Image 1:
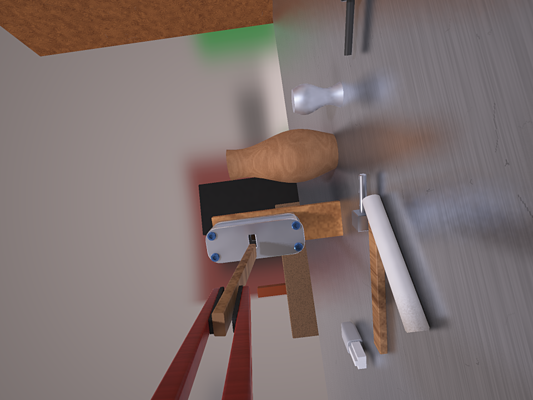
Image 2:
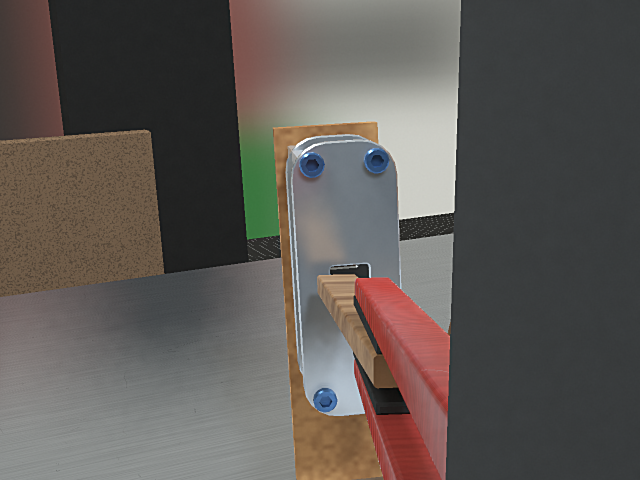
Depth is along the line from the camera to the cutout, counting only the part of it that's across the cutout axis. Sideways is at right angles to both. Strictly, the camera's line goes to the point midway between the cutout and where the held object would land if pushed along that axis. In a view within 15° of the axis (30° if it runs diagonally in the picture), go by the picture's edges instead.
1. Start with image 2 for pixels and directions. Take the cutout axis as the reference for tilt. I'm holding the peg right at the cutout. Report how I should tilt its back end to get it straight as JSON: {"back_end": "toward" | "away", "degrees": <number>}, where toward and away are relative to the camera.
{"back_end": "away", "degrees": 5}
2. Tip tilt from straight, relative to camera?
5° away from the camera.
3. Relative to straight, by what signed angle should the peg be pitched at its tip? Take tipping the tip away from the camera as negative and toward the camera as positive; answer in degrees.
+5°
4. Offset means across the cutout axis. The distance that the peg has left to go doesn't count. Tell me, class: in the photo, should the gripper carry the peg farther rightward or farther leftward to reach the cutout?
It should carry it farther rightward.
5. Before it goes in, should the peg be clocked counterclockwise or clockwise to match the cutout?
counterclockwise
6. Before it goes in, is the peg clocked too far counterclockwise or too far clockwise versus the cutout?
clockwise
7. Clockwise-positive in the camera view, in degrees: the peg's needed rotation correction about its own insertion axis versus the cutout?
-3°
